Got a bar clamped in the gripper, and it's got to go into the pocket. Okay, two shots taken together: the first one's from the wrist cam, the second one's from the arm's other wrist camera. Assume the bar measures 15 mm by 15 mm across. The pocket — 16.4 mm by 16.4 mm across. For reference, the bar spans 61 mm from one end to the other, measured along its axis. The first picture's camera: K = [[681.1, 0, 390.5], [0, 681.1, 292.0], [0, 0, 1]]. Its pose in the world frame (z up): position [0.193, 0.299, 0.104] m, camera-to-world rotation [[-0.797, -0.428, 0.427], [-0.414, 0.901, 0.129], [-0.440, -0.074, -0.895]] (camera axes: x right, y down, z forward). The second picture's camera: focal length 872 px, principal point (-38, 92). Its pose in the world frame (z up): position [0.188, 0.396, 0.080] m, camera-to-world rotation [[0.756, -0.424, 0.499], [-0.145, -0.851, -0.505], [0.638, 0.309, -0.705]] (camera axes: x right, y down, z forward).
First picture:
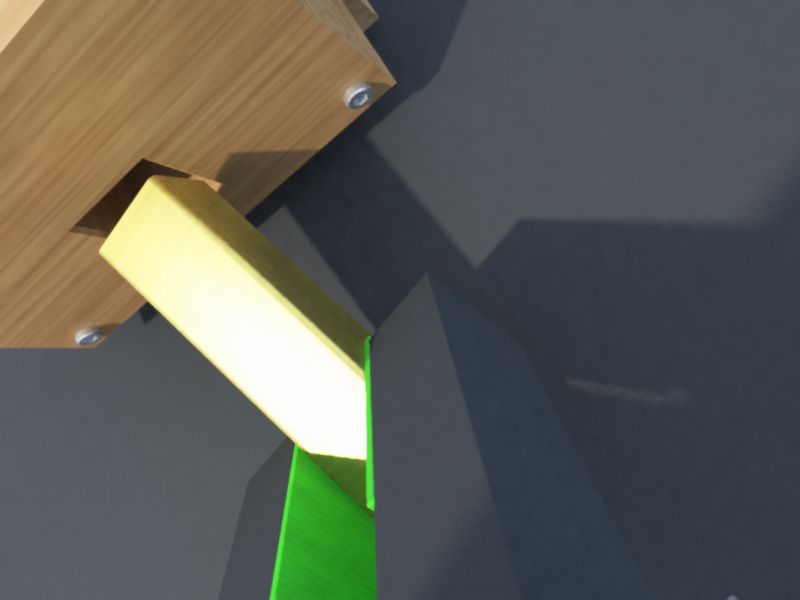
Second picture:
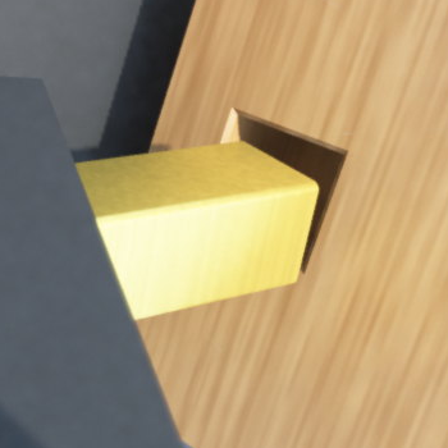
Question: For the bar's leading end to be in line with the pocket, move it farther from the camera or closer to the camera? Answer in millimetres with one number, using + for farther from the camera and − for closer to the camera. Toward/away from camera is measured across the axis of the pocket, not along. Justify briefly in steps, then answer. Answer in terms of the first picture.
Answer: The first picture: tip at (154, 215), pocket at (150, 206)
The second picture: tip at (265, 210), pocket at (266, 187)
Let g be the gap along the axis, d the offset away from the first picture's camera, and s the offset to the right in the first picture
s ≈ 0.0 mm
In the first picture it looks 1.5 mm out along the axis: 0.84 g + 0.54 d = 1.5
In the second picture it looks 3.0 mm across the axis (down is positive): -0.87 d + 0.5 s = 3.0
Solving: g = 4.0 mm, d = -3.4 mm
So: 3.4

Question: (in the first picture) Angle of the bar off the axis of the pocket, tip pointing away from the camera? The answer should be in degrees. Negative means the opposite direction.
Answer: -5

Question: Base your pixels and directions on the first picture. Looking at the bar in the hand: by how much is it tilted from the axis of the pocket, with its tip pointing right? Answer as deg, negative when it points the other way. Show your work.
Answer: Tip at (154, 215)
30 mm back along its center line: (293, 347)
If it were straight, that would be at (234, 383)
The difference has a component of 69.7 px right
At about 7.06 px/mm, that's 69.7 / 7.06 = 9.9 mm
Its tail end leans asin(9.9 / 30) = 19° that way, so its tip points left
So: -19

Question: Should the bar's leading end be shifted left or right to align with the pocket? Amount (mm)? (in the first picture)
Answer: 0.0 mm
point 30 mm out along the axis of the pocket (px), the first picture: (226, 366)
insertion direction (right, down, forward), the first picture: [-0.48, -0.82, 0.31]
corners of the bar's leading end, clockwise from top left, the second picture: (238, 138), (320, 184), (295, 286), (219, 232)
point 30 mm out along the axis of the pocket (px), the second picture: (142, 191)
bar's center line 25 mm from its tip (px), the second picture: (113, 237)
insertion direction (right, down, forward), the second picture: [0.73, 0.06, 0.68]
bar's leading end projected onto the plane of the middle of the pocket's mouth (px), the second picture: (280, 209)
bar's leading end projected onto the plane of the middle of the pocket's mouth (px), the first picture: (144, 195)

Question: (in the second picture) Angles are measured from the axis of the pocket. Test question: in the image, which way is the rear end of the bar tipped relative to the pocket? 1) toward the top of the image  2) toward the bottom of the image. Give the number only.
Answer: 2

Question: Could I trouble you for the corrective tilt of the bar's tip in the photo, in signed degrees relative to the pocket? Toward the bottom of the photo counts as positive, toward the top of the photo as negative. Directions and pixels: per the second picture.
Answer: +5°
